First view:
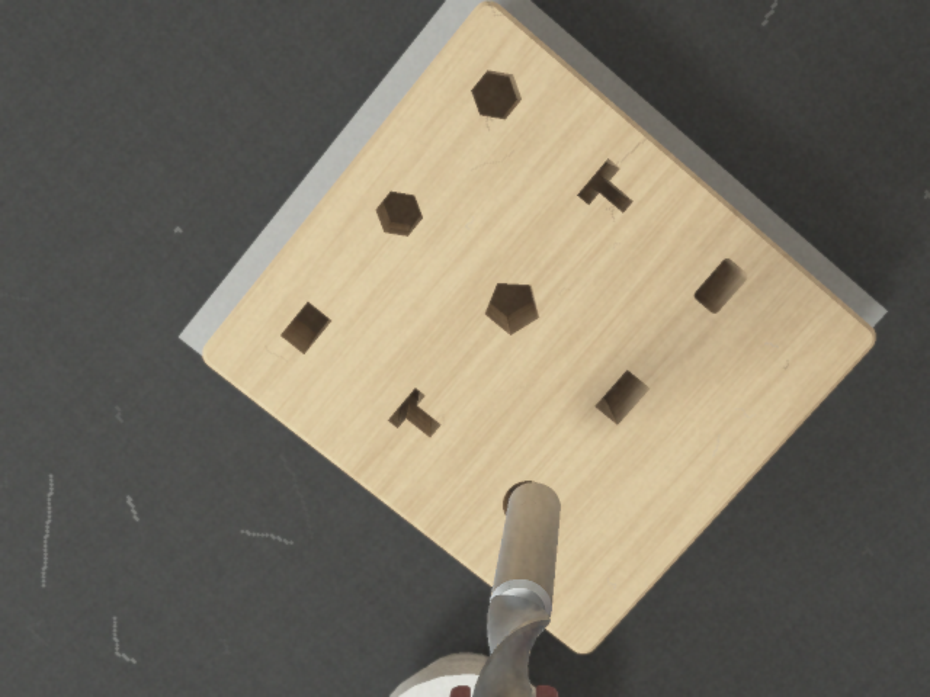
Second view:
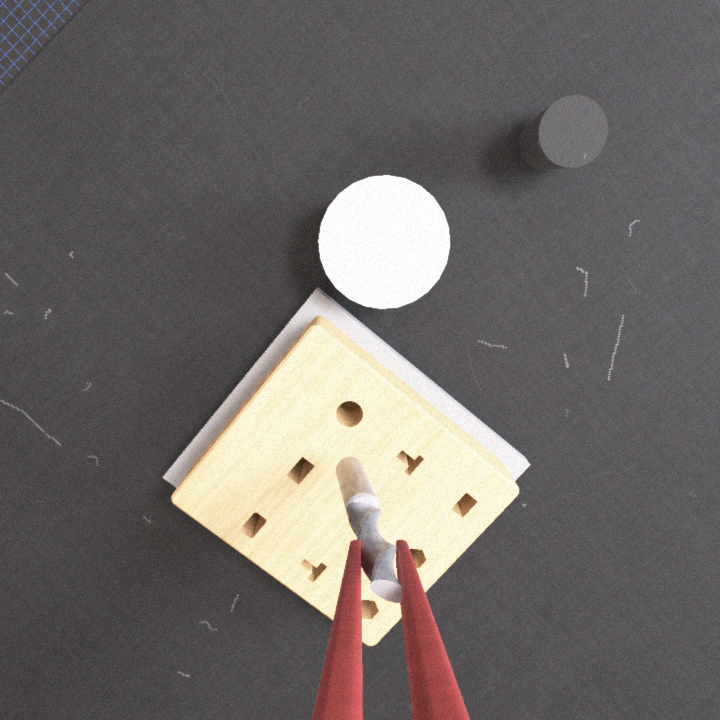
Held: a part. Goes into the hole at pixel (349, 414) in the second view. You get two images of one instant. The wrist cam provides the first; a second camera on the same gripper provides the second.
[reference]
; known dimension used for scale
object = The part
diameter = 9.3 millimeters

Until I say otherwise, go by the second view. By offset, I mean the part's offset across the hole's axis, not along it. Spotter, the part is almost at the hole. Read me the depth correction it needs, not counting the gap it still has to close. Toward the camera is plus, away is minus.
+10 mm
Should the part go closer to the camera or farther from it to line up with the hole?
Closer
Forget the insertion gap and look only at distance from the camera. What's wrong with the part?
Too far from the camera.
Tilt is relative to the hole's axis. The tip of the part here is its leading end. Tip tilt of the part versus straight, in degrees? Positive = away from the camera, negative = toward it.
+5.5°
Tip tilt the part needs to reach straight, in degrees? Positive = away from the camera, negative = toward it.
-5.5°
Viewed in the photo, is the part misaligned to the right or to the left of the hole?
Right
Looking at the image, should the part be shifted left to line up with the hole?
Yes
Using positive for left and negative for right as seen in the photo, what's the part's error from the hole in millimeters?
-1 mm
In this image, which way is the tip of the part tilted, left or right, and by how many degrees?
Left, 6.3 degrees
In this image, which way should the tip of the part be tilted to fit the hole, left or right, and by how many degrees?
Right, 6.3 degrees
